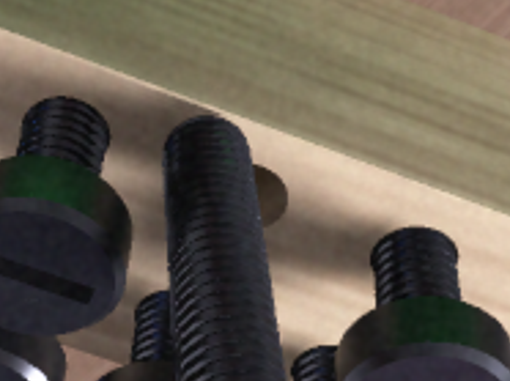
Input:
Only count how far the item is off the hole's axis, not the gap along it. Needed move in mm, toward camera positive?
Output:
-9 mm
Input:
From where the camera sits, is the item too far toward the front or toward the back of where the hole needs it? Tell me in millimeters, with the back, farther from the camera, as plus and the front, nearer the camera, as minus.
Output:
-9 mm
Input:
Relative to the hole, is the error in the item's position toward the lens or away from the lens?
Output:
Toward the lens
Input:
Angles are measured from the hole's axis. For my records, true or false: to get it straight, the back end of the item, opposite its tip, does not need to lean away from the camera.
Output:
False
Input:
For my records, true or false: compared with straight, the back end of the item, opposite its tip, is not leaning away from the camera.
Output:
True
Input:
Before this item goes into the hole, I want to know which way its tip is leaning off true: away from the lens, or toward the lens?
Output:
Away from the lens
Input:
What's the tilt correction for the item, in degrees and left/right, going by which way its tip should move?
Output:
6° right
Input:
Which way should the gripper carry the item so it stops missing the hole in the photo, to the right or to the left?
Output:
It should carry it to the right.
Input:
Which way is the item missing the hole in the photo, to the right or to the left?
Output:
It's missing it to the left.
